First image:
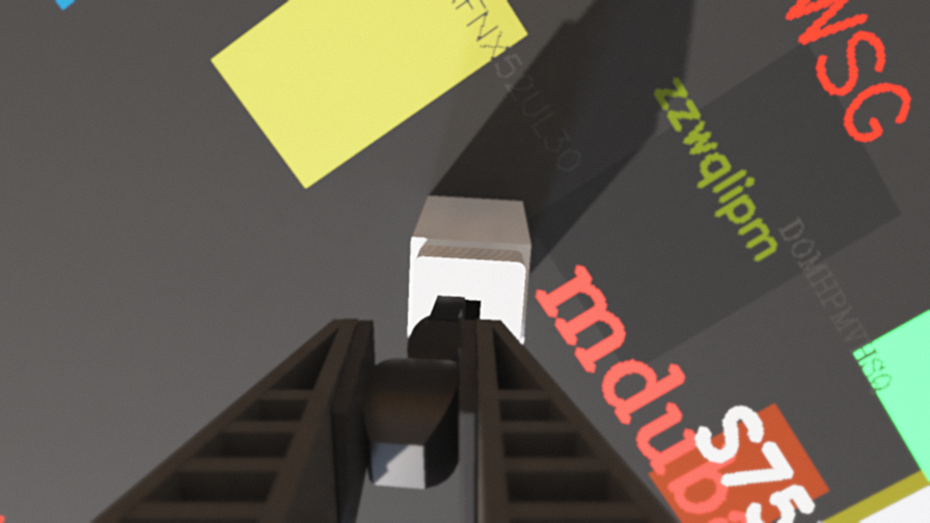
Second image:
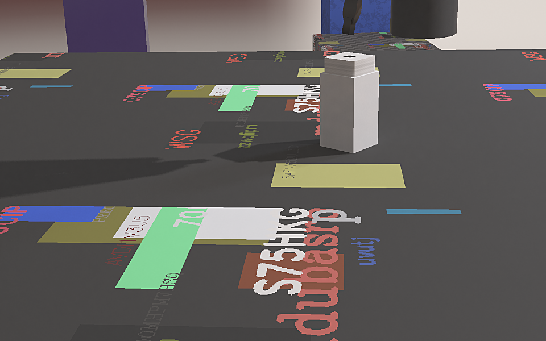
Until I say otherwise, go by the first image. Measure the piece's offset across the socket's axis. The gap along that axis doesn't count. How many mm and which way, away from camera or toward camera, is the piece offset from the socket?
4.7 mm toward the camera.

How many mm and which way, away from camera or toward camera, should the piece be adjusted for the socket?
4.7 mm away from the camera.

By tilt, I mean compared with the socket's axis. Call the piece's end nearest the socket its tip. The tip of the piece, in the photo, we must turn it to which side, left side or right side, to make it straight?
left

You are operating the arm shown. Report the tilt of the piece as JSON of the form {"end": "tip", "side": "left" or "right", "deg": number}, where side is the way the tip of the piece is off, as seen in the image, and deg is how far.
{"end": "tip", "side": "right", "deg": 5.5}

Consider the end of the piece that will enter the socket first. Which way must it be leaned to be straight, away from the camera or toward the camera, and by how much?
Away from the camera, 8.8°

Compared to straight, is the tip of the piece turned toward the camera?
Yes

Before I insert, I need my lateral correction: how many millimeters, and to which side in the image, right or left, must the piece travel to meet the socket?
2.5 mm, right
